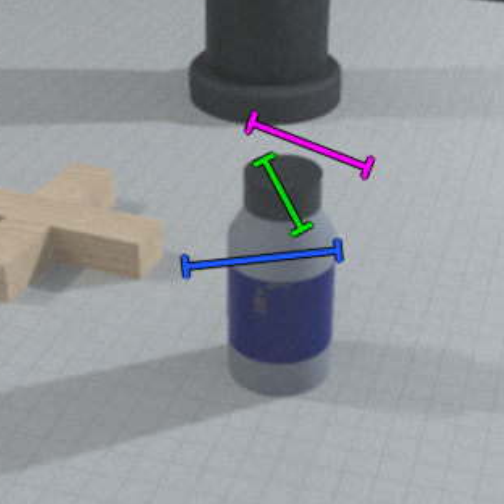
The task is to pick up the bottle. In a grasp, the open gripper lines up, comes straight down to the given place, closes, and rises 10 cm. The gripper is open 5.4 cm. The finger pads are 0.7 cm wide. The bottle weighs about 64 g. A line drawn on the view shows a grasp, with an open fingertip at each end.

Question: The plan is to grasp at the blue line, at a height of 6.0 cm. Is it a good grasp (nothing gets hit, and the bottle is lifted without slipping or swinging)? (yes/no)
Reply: no
